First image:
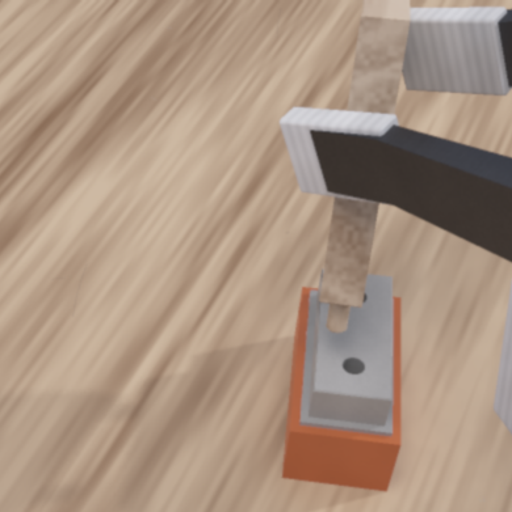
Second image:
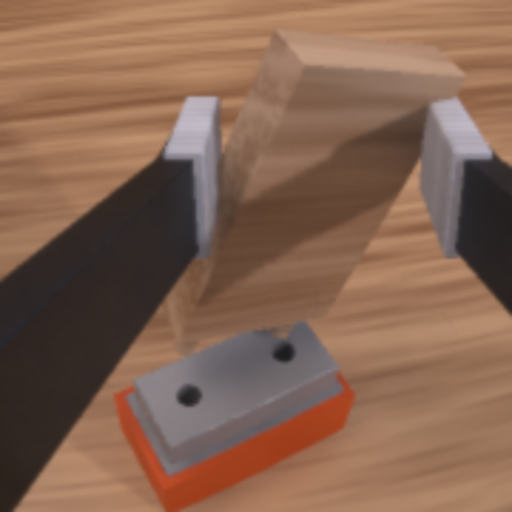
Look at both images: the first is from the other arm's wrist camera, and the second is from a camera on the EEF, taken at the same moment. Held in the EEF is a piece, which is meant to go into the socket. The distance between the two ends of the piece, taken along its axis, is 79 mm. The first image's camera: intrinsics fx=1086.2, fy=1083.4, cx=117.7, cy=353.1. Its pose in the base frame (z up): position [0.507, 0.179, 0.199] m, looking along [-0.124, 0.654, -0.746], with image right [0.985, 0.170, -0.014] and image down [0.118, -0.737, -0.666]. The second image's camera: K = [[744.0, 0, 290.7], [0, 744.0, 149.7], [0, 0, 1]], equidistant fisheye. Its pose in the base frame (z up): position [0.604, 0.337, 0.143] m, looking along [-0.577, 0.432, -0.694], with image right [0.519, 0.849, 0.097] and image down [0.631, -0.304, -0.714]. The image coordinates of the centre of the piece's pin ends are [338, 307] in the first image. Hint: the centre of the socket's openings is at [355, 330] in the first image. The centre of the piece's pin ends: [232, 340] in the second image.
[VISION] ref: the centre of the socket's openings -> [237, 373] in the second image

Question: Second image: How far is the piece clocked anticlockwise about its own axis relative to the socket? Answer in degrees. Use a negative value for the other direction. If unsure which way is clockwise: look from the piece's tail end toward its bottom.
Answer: -3

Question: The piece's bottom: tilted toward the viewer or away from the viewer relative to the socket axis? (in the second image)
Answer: toward

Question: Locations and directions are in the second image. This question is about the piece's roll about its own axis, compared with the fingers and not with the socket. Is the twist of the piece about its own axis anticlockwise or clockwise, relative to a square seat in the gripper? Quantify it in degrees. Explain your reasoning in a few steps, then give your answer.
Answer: Across its bottom, its midline runs from [227, 332] to [236, 348]
Square in the fingers, that would run from [232, 332] to [231, 348]
So it's rolled about 31° anticlockwise
So: 31 degrees anticlockwise

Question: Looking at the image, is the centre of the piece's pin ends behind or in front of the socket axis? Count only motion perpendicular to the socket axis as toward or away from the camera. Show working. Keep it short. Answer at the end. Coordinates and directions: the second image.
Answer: The second image: bottom at [232, 340], socket at [237, 373]
The first image: bottom at [338, 307], socket at [355, 330]
Let g be the gap along the axis, d the offset away from the second image's camera, and s the offset to the right in the second image
s ≈ -1.8 mm
In the second image it looks 7.6 mm out along the axis: 0.48 g + 0.88 d + 0.01 s = 7.6
In the first image it looks 5.1 mm out along the axis: 0.7 g + 0.31 d + 0.65 s = 5.1
Solving: g = 6.8 mm, d = 5.0 mm
So: behind
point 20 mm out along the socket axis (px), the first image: [366, 276]
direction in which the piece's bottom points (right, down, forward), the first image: [-0.04, 0.87, 0.49]
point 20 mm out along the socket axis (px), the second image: [240, 329]
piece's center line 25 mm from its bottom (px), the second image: [269, 267]
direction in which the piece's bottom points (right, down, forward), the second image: [-0.37, 0.78, 0.51]
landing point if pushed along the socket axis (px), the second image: [231, 354]
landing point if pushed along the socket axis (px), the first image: [335, 324]
